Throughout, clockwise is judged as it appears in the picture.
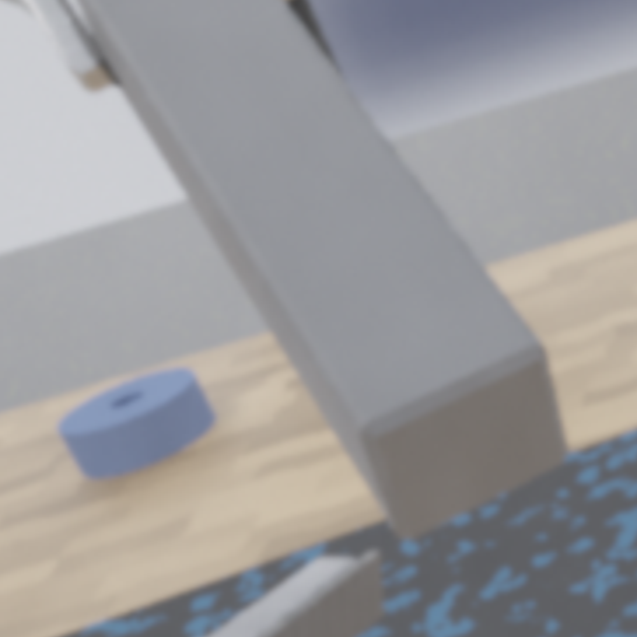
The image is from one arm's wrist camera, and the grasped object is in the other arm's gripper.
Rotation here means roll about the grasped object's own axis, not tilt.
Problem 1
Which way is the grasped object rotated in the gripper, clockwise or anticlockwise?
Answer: Clockwise
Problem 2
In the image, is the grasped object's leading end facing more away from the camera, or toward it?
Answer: Toward
